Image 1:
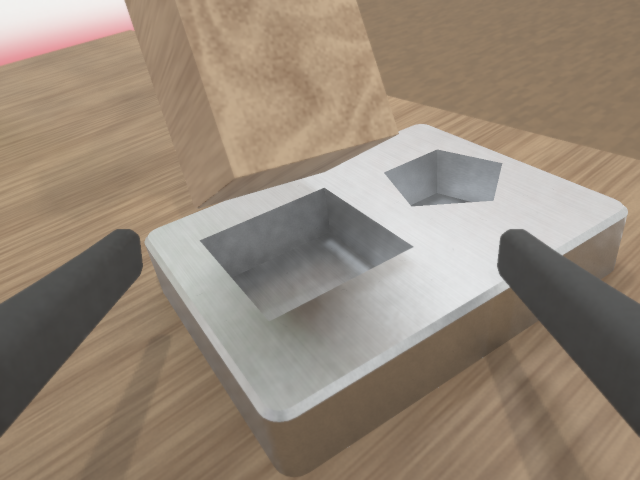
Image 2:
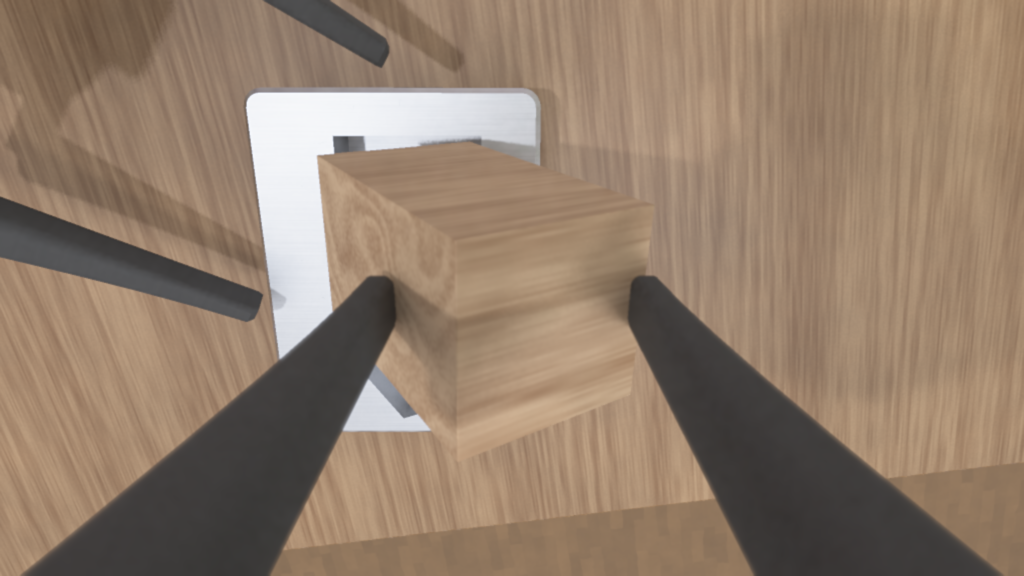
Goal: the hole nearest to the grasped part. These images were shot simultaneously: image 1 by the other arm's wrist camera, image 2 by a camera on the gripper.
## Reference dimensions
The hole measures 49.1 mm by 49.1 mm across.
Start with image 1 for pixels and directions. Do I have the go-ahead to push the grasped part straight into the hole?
Not yet. Tilt the grasped part's back end 9° to the right and 33° nearer to the camera, pivoting on its tip. Shift the grasped part 1 mm nearer to the camera. Then guide it straight in.
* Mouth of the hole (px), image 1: (301, 243)
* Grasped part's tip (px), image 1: (289, 174)
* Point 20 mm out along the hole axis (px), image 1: (291, 187)
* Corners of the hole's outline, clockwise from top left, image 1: (199, 240), (324, 187), (413, 246), (269, 321)
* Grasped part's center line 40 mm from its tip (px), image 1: (245, 41)
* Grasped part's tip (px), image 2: (401, 225)
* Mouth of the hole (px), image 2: (410, 209)
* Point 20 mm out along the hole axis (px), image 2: (400, 221)
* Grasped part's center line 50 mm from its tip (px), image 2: (485, 282)
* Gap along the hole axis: 24 mm
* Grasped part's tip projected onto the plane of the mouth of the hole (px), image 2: (413, 210)
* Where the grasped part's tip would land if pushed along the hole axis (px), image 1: (300, 241)
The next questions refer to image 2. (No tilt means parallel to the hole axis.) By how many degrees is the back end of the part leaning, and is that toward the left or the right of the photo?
33°, toward the right.
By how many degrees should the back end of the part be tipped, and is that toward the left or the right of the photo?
33°, toward the left.
